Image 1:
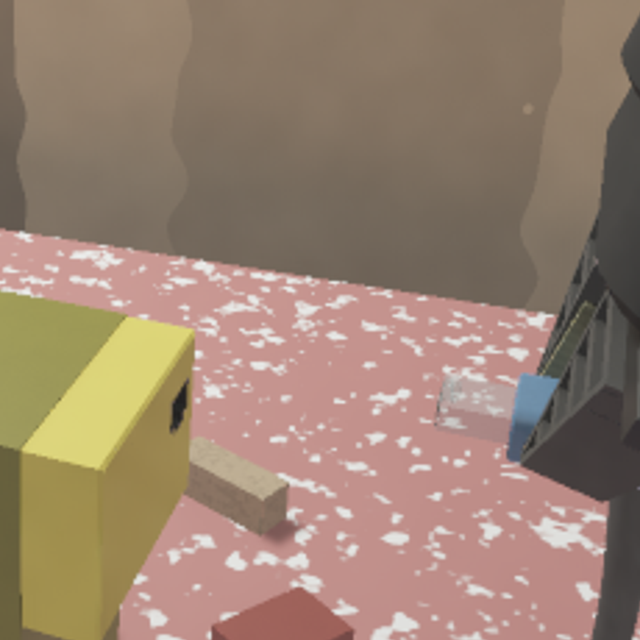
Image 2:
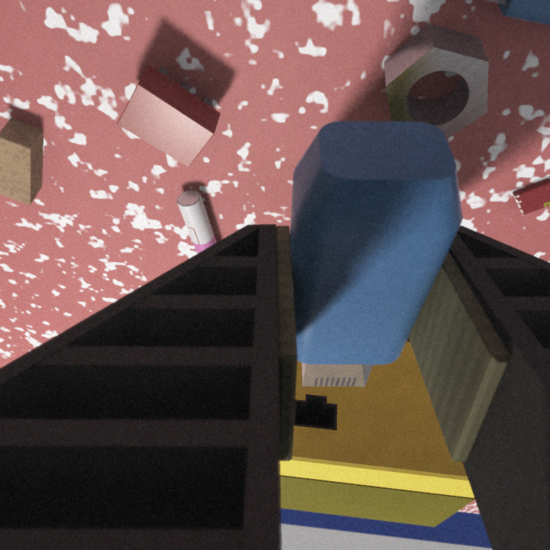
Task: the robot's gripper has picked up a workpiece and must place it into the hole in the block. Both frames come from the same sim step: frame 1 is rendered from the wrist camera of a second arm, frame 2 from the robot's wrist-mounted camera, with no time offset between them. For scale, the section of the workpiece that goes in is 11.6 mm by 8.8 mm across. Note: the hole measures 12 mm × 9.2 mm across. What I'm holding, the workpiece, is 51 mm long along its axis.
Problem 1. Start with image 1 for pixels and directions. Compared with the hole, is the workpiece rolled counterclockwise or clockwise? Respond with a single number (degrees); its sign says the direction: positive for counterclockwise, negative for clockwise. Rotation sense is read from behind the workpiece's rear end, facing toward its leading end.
6
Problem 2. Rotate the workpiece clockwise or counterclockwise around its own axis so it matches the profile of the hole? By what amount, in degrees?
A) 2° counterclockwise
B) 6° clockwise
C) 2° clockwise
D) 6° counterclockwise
B
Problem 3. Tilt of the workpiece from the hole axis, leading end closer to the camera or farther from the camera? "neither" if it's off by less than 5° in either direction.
neither
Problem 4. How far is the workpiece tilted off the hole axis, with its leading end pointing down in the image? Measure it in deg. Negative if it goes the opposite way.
0
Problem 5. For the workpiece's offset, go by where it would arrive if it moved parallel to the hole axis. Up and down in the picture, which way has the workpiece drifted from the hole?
Up
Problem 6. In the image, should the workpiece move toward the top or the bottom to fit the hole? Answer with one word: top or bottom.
bottom
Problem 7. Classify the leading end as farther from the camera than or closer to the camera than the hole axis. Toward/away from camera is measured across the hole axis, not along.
Closer
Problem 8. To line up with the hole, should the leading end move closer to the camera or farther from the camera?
Farther
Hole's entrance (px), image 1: [179, 405]
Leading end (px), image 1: [439, 401]
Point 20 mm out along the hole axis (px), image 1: [263, 423]
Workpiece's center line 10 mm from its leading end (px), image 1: [488, 410]
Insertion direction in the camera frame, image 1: [-0.92, -0.15, 0.36]
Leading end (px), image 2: [332, 371]
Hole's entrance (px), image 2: [315, 414]
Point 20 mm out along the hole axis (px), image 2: [321, 386]
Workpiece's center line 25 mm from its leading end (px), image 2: [350, 294]
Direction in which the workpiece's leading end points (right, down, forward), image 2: [-0.01, 0.61, 0.79]
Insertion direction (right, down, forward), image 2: [-0.01, 0.61, 0.79]
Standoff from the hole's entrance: 57.5 mm
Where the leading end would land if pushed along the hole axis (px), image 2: [310, 461]
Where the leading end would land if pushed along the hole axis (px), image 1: [182, 350]
